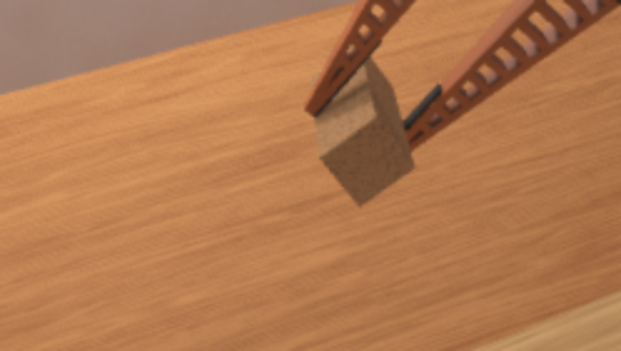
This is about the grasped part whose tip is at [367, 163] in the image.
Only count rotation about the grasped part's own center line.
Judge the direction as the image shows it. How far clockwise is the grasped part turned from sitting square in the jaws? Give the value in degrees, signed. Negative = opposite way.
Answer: +13

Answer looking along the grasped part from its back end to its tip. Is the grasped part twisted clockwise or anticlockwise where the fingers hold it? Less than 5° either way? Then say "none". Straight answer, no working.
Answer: Anticlockwise

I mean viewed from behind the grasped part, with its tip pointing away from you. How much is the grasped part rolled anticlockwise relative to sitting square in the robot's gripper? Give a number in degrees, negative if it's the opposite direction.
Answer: +13
